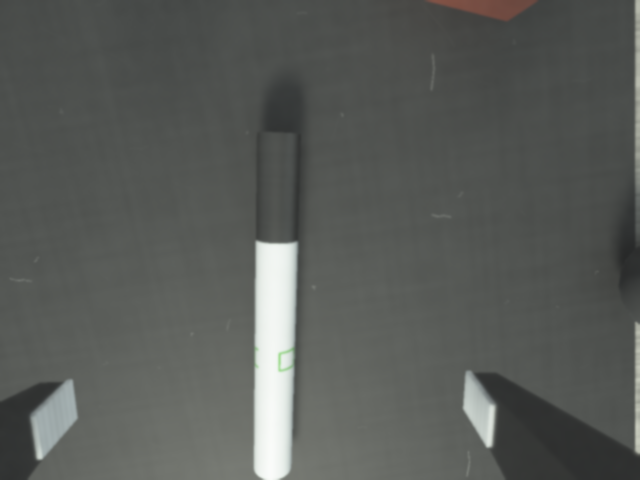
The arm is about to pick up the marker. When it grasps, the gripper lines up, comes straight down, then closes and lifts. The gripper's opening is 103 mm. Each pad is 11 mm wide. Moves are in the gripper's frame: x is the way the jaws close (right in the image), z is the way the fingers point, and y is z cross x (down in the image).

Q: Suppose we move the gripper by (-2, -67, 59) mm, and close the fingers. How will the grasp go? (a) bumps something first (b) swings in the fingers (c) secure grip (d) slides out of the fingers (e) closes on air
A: c

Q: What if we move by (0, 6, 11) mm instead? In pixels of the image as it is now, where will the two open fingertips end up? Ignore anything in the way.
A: (99, 395) and (449, 387)
